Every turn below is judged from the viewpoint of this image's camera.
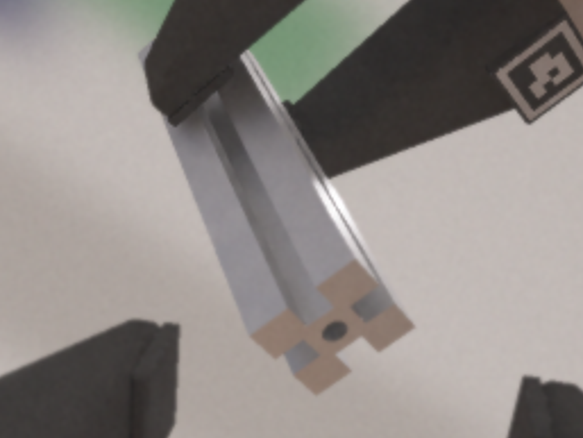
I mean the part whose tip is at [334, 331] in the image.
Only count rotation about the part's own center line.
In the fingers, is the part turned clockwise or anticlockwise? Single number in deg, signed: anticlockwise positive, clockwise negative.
-5

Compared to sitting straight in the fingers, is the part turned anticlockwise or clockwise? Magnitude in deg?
clockwise, 5 degrees
